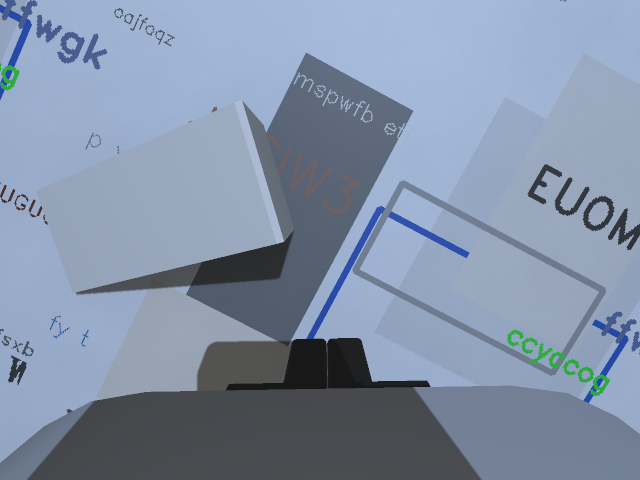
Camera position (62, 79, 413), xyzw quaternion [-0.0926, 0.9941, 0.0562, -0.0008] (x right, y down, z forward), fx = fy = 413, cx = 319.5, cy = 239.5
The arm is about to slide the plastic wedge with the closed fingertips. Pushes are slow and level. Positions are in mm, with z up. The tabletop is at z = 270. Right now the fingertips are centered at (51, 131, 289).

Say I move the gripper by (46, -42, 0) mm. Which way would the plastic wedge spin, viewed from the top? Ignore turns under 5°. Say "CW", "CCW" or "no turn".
CCW

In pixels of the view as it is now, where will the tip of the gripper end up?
(202, 203)

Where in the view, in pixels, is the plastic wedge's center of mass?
(187, 201)

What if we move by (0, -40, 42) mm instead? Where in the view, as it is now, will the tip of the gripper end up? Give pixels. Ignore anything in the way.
(365, 262)

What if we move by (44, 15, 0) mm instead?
(182, 384)

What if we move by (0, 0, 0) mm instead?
(326, 364)
